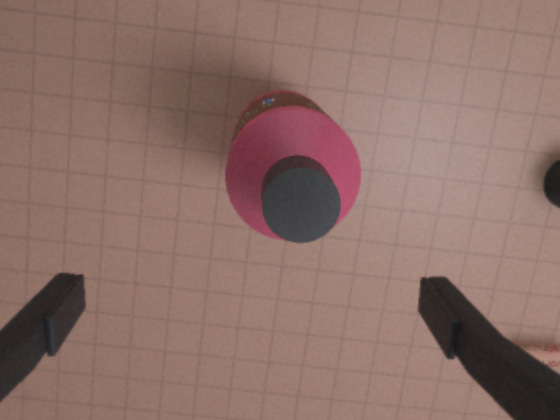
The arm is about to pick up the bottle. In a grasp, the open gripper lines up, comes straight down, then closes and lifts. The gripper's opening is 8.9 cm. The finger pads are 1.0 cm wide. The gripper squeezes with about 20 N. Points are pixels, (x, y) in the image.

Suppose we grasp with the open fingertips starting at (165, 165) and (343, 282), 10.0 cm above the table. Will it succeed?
No.
